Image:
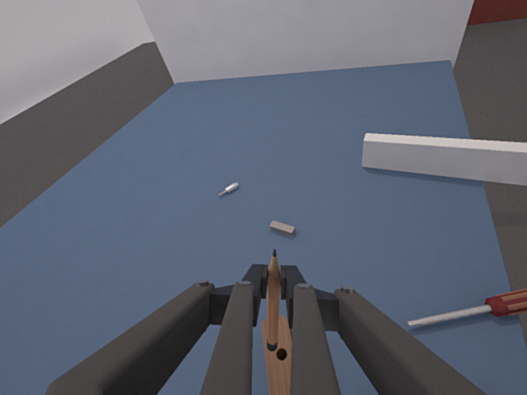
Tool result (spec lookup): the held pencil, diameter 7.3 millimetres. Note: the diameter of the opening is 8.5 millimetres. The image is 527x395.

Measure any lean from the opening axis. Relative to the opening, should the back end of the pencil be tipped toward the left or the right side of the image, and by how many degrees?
Toward the left side, 12 degrees
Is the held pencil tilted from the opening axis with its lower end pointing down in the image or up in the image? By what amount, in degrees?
13° down
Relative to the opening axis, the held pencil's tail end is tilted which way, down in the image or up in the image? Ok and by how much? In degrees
13° up
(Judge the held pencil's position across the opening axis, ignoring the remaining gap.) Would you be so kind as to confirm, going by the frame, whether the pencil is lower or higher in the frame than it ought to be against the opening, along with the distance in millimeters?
Lower, 5.3 mm
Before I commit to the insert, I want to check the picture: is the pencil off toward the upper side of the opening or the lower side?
It's off toward the lower side in the picture.
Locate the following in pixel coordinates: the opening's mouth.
[281, 354]
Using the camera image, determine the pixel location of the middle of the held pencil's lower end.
[272, 346]
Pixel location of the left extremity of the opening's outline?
[276, 354]
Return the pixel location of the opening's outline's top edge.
[281, 348]
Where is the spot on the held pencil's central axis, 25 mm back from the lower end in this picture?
[272, 324]
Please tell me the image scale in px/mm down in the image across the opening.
1.4
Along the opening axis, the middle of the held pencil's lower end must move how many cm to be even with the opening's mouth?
Can't tell exactly at this size: probably 2.70 to 5.20 cm. A closer look would settle it.
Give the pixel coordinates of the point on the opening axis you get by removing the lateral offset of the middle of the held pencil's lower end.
[271, 337]
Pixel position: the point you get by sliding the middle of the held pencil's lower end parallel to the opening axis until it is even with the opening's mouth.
[282, 361]
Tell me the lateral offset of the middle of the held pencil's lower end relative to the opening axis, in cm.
0.54
